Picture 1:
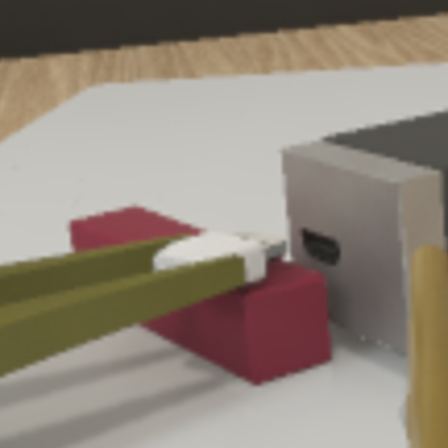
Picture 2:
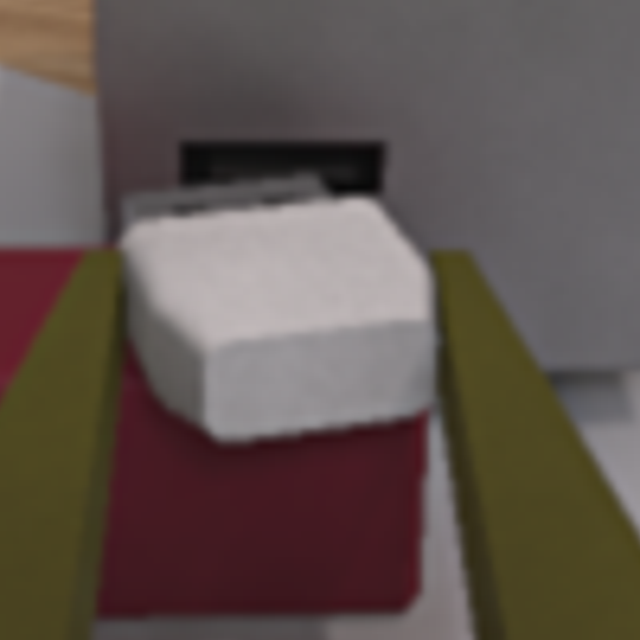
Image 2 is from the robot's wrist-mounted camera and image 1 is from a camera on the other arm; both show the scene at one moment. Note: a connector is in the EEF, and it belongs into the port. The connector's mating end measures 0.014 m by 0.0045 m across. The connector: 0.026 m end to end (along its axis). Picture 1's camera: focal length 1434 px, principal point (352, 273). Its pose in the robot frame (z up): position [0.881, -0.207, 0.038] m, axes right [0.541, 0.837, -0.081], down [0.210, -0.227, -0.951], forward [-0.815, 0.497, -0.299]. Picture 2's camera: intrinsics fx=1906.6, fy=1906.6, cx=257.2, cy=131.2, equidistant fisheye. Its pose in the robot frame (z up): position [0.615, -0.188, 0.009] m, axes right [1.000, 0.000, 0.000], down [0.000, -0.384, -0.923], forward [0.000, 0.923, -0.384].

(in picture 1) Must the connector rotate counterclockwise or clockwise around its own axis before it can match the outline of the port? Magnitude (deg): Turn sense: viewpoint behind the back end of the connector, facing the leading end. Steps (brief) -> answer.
Across its leading end, its midline runs from (266, 235) to (268, 254)
Matched to the port, that would run from (266, 235) to (268, 254)
So it's rolled about 0°
Final answer: 0°
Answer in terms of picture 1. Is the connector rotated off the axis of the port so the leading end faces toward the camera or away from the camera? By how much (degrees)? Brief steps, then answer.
If it were straight, the connector would be seen about 63° from end-on
It's seen about 49° from end-on
Its back end leans 63 - 49 = 14° toward the camera, so its leading end points away from the camera
Final answer: Away, 14°
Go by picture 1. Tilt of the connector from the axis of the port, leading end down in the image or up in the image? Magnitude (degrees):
Up, 3°
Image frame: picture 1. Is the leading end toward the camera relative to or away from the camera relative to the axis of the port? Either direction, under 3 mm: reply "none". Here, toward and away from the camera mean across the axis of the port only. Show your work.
Picture 1: leading end at (267, 244), port at (320, 247)
Picture 2: leading end at (220, 212), port at (282, 179)
Let g be the gap along the axis, d the offset away from picture 1's camera, and s the offset downward in picture 1
s ≈ -3.5 mm
In picture 1 it looks 11.2 mm out along the axis: 0.88 g + 0.48 d = 11.2
In picture 2 it looks -4.6 mm across the axis (right is positive): -0.96 d + 0.28 s = -4.6
Solving: g = 10.7 mm, d = 3.8 mm
Final answer: Away
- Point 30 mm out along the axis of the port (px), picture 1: (200, 278)
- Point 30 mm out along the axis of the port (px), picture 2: (288, 372)
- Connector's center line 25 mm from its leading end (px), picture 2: (317, 370)
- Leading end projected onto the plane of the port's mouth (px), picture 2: (222, 153)
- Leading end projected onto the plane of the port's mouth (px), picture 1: (309, 234)
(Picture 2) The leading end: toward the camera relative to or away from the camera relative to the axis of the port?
Toward
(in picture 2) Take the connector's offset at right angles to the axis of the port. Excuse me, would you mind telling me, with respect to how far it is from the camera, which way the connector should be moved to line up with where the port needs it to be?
Farther from the camera
